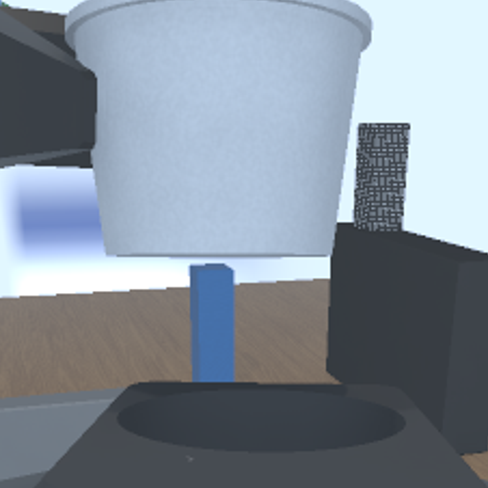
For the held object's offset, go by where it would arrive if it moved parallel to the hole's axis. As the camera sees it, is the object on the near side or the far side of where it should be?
the far side
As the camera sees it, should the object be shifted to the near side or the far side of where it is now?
the near side
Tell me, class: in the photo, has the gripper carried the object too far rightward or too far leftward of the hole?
It has carried it too far leftward.
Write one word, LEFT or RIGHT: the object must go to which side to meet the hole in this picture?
RIGHT
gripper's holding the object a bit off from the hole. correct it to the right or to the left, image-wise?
to the right
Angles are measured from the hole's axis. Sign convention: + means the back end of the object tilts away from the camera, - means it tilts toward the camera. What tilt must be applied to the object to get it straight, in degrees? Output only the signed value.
-2
